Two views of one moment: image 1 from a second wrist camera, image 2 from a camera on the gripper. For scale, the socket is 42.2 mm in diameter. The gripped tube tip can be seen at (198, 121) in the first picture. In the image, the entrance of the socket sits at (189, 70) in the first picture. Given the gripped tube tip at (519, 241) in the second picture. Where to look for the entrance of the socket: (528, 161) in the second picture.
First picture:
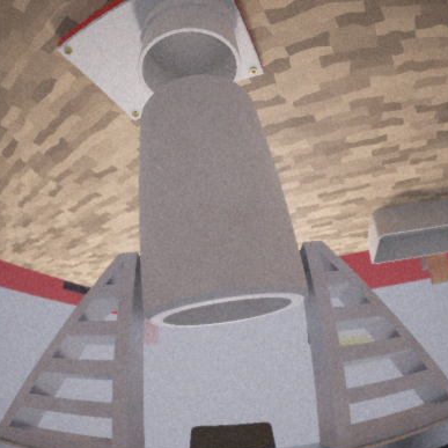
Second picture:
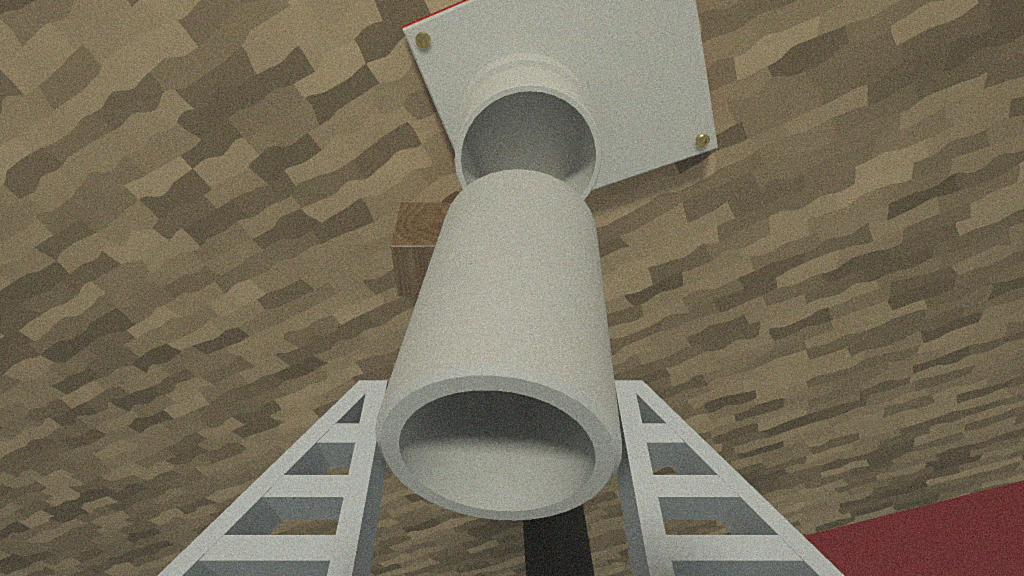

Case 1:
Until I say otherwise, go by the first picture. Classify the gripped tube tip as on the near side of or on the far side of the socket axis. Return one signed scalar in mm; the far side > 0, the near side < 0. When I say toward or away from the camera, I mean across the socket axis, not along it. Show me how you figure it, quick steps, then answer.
The first picture: tip at (198, 121), socket at (189, 70)
The second picture: tip at (519, 241), socket at (528, 161)
Let g be the gap along the axis, d the offset away from the first picture's camera, and s the offset to the right in the first picture
s ≈ 3.4 mm
In the first picture it looks 18.0 mm out along the axis: 0.57 g + 0.82 d - 0.02 s = 18.0
In the second picture it looks 19.2 mm out along the axis: 0.34 g - 0.91 d - 0.22 s = 19.2
Solving: g = 41.1 mm, d = -6.6 mm
Answer: -6.6
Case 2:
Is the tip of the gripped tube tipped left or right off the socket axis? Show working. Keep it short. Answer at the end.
Tip at (198, 121)
50 mm back along its center line: (219, 258)
If it were straight, that would be at (203, 263)
The difference has a component of 15.2 px right
At about 3.92 px/mm, that's 15.2 / 3.92 = 3.9 mm
Its back end leans asin(3.9 / 50) = 4° that way, so its tip points left
Answer: Left
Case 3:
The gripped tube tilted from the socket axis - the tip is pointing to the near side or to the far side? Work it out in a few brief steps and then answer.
Tip at (198, 121)
50 mm back along its center line: (219, 258)
If it were straight, that would be at (203, 263)
The difference has a component of 4.0 px to the near side
At about 1.1 px/mm, that's 4.0 / 1.1 = 3.6 mm
Its back end leans asin(3.6 / 50) = 4° that way, so its tip points to the far side
Answer: Far side
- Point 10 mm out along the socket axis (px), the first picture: (189, 83)
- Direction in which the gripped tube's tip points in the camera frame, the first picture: [-0.14, -0.95, 0.28]
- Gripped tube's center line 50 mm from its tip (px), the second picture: (503, 389)
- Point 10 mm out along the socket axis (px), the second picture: (529, 172)
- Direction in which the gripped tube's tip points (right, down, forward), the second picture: [0.08, -0.60, 0.80]
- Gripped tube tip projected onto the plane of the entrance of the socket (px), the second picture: (515, 179)
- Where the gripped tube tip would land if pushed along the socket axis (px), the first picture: (197, 59)
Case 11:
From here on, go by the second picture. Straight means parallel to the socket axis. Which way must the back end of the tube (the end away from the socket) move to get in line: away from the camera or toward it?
Toward it
